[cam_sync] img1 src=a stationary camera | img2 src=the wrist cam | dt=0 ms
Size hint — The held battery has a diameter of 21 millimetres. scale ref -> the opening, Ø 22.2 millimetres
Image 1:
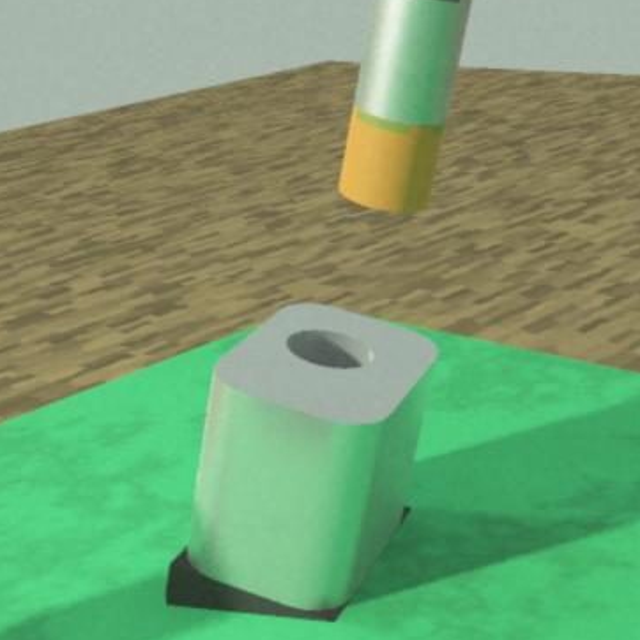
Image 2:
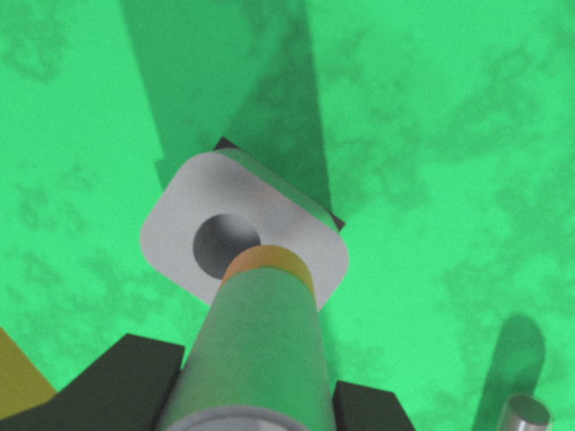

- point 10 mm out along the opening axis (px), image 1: [336, 313]
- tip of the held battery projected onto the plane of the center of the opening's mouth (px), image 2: [274, 245]

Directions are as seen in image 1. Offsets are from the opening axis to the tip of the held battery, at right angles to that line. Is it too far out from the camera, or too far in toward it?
Too far in toward the camera, 14.0 mm.

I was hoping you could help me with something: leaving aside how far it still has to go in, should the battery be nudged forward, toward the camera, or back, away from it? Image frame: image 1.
back
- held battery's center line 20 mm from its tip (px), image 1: [400, 112]
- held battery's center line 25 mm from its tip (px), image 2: [262, 329]
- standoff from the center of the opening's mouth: 46.3 mm
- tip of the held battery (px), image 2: [268, 288]
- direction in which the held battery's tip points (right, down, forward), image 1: [-0.18, 0.89, 0.42]
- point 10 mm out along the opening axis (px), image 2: [222, 254]
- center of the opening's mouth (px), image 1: [329, 348]
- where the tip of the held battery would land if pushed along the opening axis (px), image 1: [348, 376]
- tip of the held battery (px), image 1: [383, 197]
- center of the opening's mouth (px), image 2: [226, 247]
